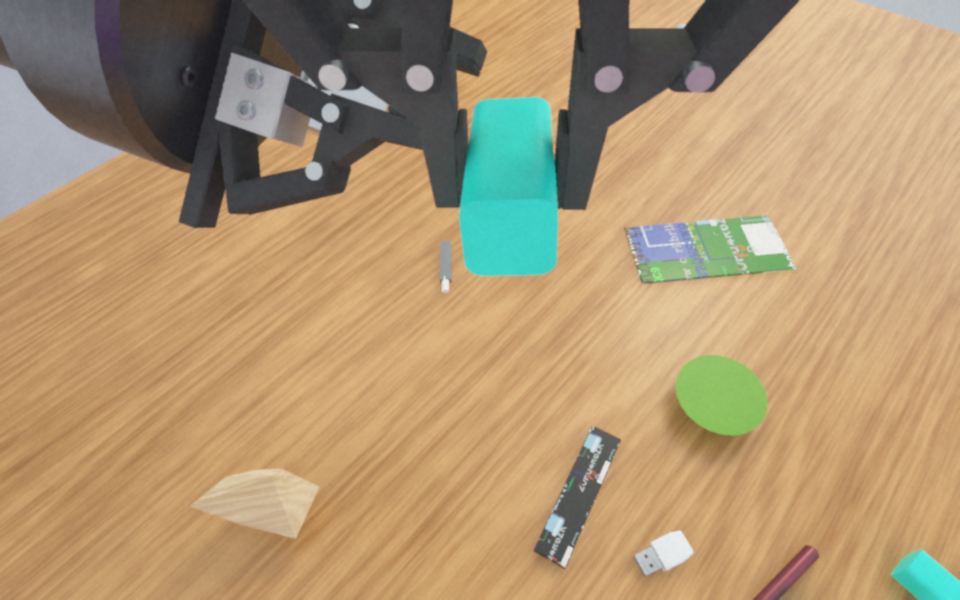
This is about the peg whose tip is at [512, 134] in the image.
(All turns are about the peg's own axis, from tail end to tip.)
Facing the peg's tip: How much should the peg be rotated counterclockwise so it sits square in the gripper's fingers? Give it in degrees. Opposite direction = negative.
+3
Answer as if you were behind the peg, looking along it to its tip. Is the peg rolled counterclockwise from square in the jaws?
yes
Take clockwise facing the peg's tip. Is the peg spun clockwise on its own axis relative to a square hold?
yes
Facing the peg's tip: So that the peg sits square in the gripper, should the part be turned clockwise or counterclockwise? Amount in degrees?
counterclockwise, 3°
